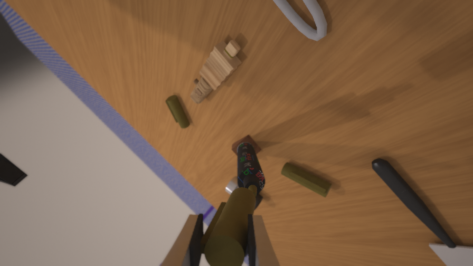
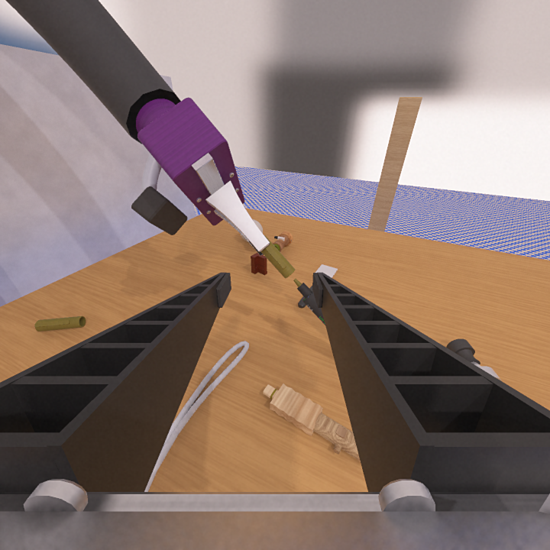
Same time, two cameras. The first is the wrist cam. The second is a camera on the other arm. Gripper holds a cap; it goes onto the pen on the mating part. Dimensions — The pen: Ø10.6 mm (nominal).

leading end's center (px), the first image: [242, 199]
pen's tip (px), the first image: [253, 194]
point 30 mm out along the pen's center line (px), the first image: [258, 221]
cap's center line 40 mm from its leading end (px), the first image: [227, 243]
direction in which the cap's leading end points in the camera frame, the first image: [0.18, -0.15, 0.97]
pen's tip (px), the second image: [294, 279]
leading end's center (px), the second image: [290, 273]
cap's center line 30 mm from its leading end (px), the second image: [270, 252]
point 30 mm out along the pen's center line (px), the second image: [275, 258]
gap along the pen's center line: 7.2 mm
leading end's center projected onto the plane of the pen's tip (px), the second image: [294, 279]
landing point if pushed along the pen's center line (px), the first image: [242, 194]

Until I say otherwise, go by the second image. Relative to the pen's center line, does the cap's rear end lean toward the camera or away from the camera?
toward

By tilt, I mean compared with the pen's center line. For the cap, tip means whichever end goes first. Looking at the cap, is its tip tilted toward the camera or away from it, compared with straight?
away

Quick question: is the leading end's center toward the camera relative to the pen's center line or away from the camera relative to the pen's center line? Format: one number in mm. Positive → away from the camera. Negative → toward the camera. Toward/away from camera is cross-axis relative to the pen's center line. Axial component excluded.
-6.3
